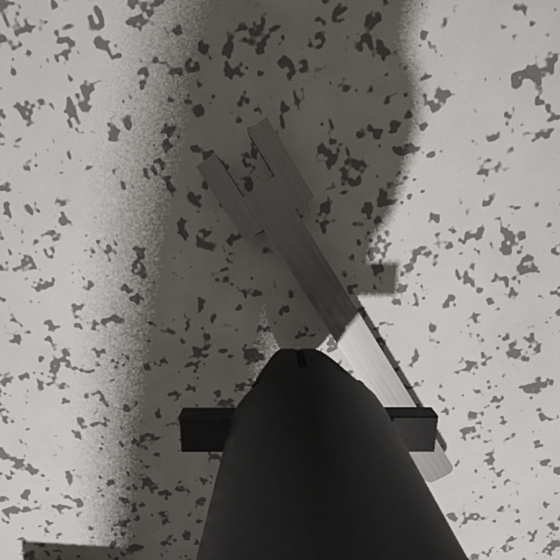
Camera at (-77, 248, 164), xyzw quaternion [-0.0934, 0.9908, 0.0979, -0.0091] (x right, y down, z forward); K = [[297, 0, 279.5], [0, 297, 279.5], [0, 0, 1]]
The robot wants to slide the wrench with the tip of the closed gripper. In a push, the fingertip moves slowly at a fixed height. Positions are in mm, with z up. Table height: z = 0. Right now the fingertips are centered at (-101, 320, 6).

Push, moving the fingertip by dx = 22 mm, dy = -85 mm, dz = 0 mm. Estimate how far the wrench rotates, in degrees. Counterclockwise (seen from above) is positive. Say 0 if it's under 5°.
-12
